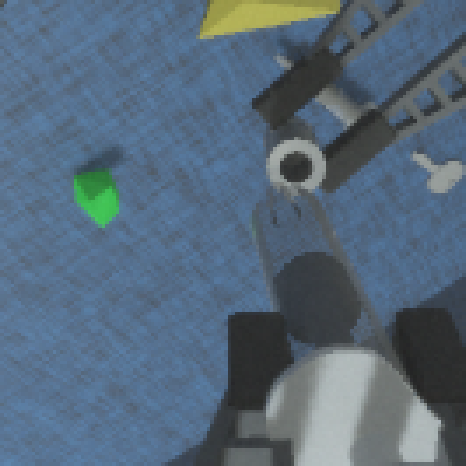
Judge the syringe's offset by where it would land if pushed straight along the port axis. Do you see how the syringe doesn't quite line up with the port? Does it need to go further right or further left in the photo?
It needs to go further right.
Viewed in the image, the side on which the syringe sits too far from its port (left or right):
Left
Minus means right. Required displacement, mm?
-5 mm
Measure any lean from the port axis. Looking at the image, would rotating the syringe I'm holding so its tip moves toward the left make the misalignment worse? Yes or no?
Yes
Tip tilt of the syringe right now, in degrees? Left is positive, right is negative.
+3°
